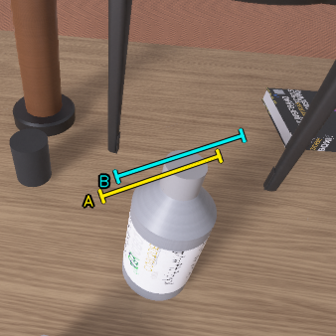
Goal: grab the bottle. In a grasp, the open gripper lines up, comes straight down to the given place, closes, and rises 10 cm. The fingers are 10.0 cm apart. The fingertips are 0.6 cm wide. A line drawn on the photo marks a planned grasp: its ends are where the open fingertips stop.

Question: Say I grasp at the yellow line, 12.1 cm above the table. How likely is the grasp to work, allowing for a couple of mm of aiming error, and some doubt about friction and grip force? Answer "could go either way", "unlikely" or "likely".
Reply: unlikely
